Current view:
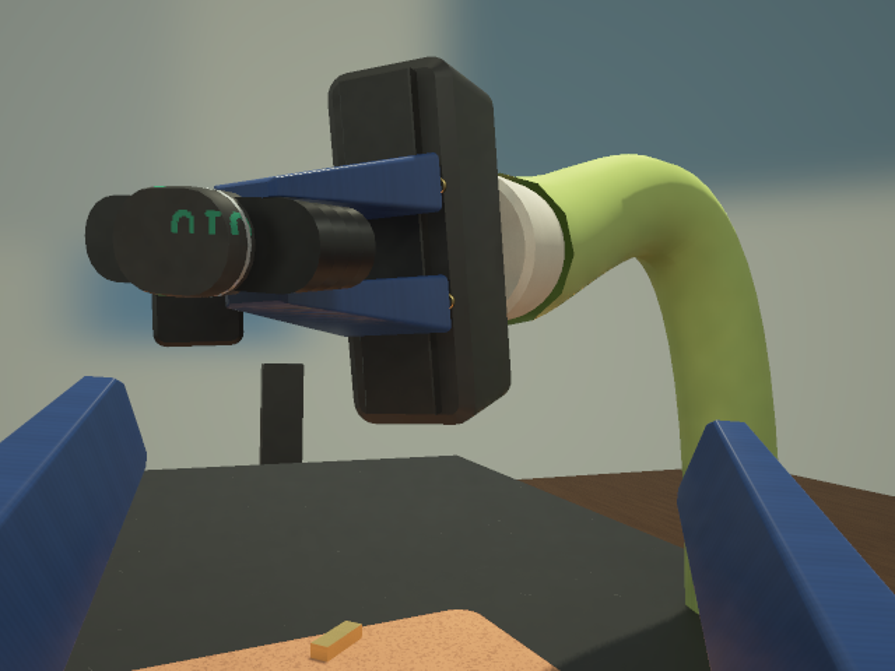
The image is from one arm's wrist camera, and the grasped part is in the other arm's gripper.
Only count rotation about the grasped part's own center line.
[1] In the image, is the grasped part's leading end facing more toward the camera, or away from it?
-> toward

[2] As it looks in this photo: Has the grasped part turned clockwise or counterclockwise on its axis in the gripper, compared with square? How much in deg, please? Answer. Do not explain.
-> 7 degrees clockwise
